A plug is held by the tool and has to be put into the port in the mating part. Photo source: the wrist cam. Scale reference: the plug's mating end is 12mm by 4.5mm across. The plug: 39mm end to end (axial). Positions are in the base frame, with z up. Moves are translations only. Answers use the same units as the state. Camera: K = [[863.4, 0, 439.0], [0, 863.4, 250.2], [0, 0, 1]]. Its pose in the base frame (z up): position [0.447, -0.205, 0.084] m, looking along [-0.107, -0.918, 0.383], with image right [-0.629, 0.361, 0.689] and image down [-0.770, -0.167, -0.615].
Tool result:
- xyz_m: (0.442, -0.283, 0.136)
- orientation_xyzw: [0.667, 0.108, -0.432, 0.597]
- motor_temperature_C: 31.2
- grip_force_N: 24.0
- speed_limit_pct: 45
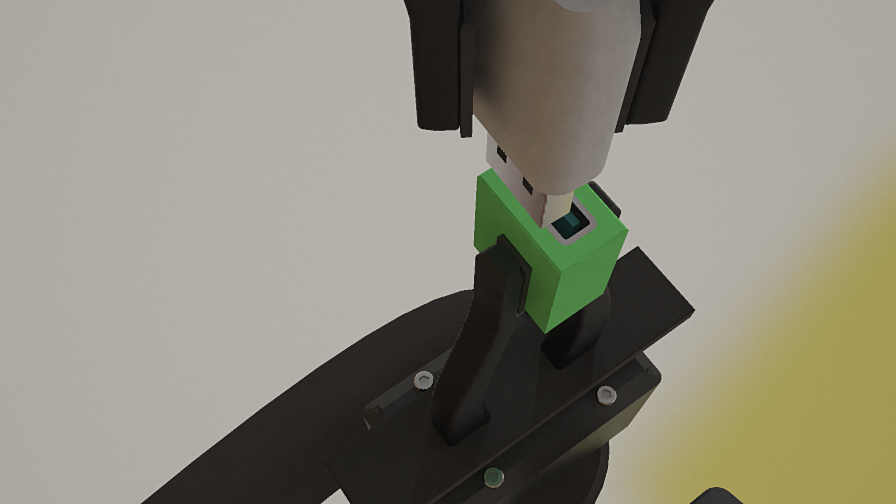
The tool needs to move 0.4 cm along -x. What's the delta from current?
(-0.004, 0.000, 0.000)
